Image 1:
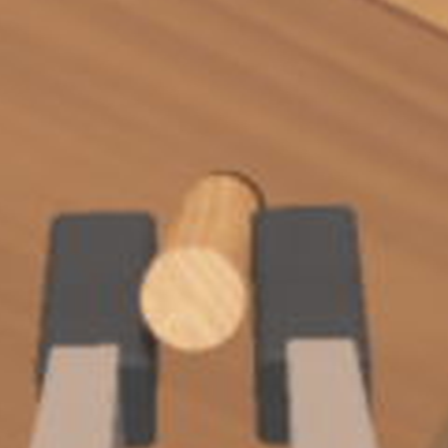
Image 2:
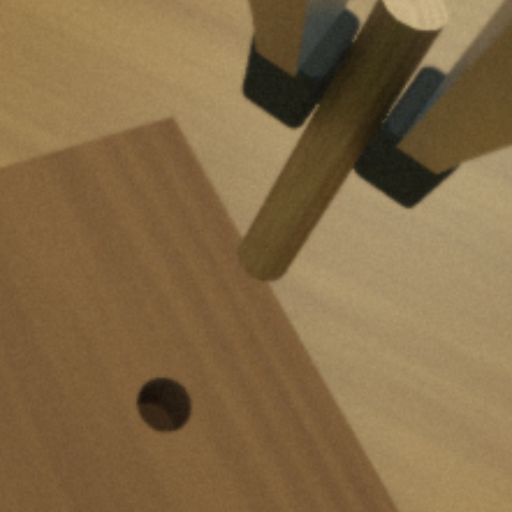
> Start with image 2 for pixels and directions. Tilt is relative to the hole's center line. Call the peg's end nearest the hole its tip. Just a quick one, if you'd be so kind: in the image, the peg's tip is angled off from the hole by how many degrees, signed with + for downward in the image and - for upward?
+5°
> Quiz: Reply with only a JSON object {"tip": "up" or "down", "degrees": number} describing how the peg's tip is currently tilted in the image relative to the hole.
{"tip": "down", "degrees": 5}
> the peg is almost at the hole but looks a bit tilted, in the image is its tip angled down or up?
its tip is angled down.
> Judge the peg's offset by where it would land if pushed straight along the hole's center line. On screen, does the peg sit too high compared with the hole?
Yes
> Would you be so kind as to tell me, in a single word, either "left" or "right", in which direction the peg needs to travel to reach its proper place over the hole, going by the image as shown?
left
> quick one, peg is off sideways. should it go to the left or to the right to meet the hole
to the left
